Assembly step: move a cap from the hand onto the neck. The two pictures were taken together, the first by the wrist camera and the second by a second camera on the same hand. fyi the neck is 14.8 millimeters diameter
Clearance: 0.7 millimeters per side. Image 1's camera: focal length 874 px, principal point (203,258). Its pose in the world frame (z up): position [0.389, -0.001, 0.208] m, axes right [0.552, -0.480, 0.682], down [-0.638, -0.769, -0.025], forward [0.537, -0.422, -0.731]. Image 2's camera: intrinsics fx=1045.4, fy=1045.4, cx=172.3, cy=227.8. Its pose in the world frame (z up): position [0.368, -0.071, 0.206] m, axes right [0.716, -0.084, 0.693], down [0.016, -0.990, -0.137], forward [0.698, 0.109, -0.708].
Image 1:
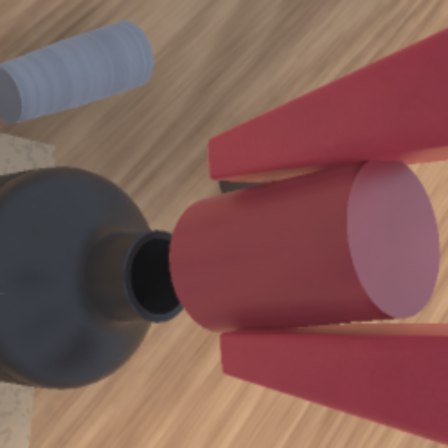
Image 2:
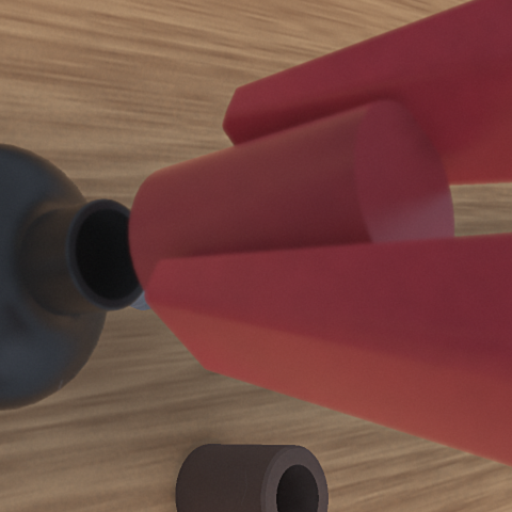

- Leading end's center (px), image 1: (218,265)
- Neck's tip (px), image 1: (160,276)
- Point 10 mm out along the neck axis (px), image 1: (203,275)
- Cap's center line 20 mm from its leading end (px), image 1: (323,248)
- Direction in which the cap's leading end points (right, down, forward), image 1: [-0.70, 0.12, 0.71]
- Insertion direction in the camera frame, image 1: [-0.68, 0.02, 0.73]
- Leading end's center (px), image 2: (184,247)
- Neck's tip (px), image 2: (111,254)
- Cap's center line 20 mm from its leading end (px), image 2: (316,215)
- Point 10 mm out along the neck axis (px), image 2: (163,244)
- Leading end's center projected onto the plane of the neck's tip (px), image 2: (128,257)
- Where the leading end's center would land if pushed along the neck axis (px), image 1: (172,266)

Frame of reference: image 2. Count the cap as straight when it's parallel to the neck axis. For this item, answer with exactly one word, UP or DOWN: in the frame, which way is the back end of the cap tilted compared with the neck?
UP

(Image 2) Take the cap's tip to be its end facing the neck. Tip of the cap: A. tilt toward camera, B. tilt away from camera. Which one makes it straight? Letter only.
B

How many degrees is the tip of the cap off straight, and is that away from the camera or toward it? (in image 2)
5.0°, toward the camera

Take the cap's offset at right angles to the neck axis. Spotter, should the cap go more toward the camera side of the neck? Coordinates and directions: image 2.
Yes

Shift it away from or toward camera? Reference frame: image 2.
Toward

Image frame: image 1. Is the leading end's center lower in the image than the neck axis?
No

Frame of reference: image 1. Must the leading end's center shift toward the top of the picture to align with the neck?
No
